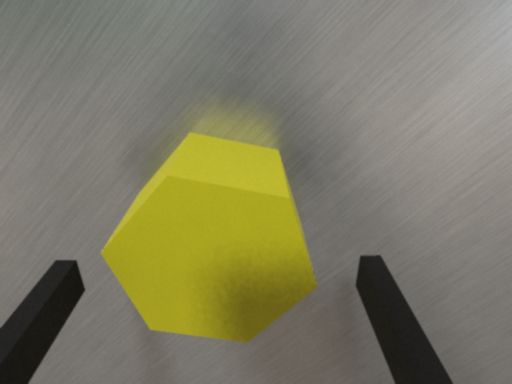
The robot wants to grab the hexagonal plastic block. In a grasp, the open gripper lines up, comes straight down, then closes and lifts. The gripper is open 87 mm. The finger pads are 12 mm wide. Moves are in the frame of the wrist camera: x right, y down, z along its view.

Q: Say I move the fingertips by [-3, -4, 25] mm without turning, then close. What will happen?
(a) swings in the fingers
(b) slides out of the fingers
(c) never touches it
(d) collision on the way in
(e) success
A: e

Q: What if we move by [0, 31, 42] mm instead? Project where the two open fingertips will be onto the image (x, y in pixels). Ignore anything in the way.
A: [130, 321] and [328, 317]

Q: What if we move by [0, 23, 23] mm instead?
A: [112, 319] and [339, 315]
